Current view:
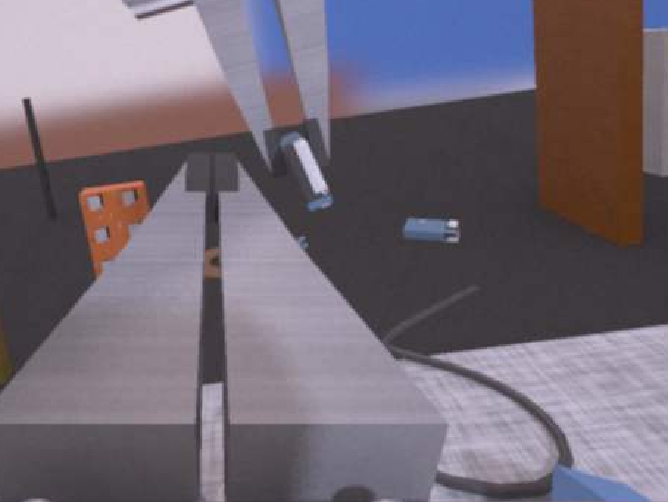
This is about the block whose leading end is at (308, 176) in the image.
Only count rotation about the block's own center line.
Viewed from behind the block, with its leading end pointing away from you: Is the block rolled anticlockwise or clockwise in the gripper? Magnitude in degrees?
10.2° clockwise

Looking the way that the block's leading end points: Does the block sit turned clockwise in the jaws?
Yes

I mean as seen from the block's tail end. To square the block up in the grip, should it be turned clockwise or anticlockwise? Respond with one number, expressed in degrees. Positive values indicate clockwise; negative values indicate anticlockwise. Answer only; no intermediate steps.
-10.2

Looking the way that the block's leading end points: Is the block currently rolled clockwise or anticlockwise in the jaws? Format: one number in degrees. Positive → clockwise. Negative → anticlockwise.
10.2
